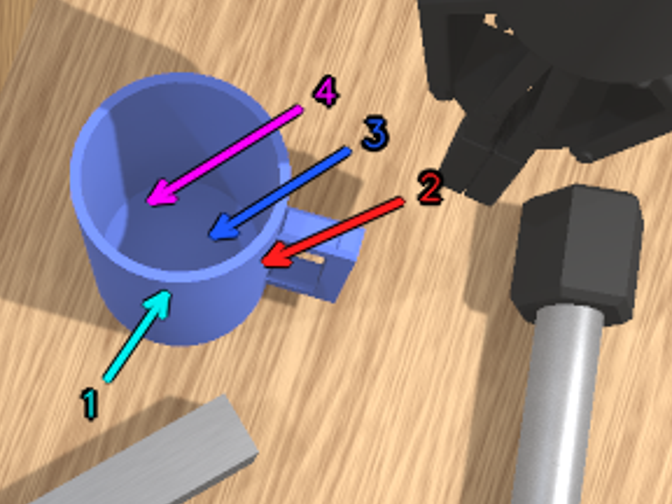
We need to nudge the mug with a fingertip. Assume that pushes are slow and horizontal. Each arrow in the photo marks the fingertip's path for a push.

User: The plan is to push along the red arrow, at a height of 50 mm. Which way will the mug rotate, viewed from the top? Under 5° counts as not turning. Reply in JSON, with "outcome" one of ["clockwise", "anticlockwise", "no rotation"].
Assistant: {"outcome": "clockwise"}
